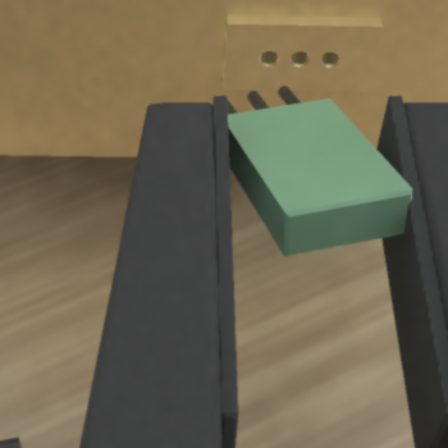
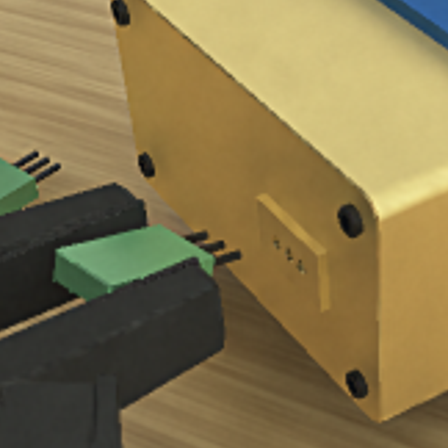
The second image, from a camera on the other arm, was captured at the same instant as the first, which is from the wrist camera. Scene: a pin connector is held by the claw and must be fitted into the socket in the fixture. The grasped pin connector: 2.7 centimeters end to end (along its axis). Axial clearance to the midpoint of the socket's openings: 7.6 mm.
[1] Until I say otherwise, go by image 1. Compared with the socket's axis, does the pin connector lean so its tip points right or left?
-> left
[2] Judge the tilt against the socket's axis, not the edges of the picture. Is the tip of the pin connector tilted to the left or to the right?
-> The tip is tilted to the left.
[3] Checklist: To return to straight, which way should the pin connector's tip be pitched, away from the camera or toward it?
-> The tip should be pitched 18.1° toward the camera.
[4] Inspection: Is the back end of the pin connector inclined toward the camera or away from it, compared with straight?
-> The back end is inclined 18.1° toward the camera.
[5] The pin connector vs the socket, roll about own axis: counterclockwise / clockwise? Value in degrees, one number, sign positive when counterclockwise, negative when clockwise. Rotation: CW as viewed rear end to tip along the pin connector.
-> 1.3
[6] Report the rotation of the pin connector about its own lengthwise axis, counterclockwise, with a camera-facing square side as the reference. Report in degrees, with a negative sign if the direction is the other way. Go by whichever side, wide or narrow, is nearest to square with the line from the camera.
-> -32.3
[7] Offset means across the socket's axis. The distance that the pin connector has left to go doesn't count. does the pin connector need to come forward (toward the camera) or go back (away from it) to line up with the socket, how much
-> back, 2.4 mm
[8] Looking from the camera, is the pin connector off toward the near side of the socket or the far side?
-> Near side
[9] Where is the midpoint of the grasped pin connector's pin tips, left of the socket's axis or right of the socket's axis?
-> left
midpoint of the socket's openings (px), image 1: (299, 59)
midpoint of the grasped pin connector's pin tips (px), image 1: (253, 96)
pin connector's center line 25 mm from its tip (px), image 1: (342, 215)
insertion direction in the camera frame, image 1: [0.00, -0.78, 0.62]
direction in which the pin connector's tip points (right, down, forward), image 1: [-0.25, -0.50, 0.83]
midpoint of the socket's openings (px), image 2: (288, 254)
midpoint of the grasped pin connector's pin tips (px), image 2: (221, 245)
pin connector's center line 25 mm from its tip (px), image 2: (89, 280)
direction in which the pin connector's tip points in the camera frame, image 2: [0.72, -0.32, 0.62]
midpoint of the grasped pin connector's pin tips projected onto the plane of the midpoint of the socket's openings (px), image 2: (267, 225)
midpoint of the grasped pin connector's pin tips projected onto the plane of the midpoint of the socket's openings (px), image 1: (250, 48)
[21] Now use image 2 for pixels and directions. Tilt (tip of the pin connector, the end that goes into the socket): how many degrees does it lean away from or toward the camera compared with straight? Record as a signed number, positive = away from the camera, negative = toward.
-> 24.2°
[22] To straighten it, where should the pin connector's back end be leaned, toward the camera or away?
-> It should be leaned away from the camera.
